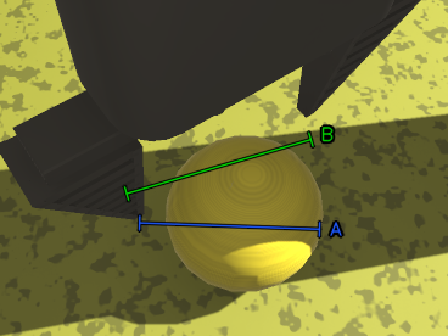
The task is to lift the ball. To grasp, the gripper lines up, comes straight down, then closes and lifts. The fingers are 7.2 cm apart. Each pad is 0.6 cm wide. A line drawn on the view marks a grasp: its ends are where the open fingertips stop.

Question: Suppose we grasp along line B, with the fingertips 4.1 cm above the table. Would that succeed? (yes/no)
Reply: no
